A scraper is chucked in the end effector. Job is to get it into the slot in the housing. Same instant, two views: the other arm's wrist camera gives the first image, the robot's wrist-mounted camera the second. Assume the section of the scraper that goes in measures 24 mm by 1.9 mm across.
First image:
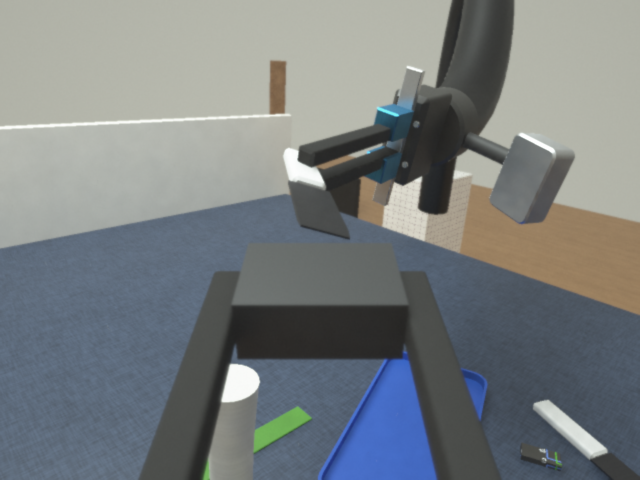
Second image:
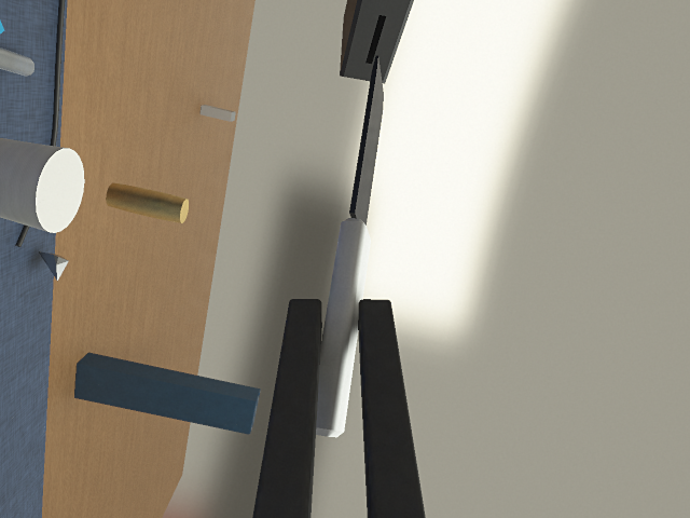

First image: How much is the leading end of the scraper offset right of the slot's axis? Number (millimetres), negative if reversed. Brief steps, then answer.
Tip at [325, 232], slot at [314, 264]
Gap along the axis ≈ 24.2 mm
Pushed straight in, it lands at [326, 261]
Its miss has a component of 12.3 px right
Scale that way ≈ 2.59 px/mm
Offset = 12.3 / 2.59 = 4.7 mm
Answer: 4.7
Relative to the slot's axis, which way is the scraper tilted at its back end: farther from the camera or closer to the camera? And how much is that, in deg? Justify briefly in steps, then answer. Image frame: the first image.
Tip at [325, 232]
50 mm back along its center line: [311, 195]
If it were straight, that would be at [324, 188]
The difference has a component of 6.9 px farther from the camera
At about 1.77 px/mm, that's 6.9 / 1.77 = 3.9 mm
Its back end leans asin(3.9 / 50) = 4° that way, so its tip points closer to the camera
Answer: Farther, 4 degrees
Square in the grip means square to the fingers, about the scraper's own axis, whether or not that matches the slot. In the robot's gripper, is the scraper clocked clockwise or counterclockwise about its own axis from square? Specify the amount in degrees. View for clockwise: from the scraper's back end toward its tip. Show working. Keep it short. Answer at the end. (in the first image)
Across its tip, its midline runs from [300, 225] to [349, 238]
Square in the fingers, that would run from [299, 230] to [351, 234]
So it's rolled about 10° counterclockwise
Answer: Counterclockwise, 10 degrees
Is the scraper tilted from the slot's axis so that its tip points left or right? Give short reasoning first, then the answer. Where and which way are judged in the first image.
Tip at [325, 232]
50 mm back along its center line: [311, 195]
If it were straight, that would be at [324, 188]
The difference has a component of 12.8 px left
At about 1.9 px/mm, that's 12.8 / 1.9 = 6.7 mm
Its back end leans asin(6.7 / 50) = 8° that way, so its tip points right
Answer: Right
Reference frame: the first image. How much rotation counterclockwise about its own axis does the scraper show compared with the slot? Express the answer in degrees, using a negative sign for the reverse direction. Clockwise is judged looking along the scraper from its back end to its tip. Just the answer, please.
19
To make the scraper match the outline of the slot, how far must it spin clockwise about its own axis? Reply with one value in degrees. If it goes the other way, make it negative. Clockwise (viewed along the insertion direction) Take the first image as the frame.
19
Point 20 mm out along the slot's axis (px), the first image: [314, 239]
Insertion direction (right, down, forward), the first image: [0.00, 0.48, -0.88]
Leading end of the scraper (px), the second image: [380, 76]
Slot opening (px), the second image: [375, 40]
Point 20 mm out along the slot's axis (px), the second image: [374, 76]
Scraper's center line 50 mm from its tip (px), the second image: [362, 191]
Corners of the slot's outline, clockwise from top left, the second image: [379, 14], [386, 16], [371, 64], [365, 62]
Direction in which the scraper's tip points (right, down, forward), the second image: [0.15, -0.94, 0.32]
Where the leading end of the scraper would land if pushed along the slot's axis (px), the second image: [381, 32]
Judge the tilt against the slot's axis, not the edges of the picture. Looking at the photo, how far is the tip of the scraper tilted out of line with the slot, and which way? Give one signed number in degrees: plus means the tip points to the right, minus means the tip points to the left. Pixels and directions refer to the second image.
6°
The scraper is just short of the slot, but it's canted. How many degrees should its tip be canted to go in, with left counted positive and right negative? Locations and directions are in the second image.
+6°
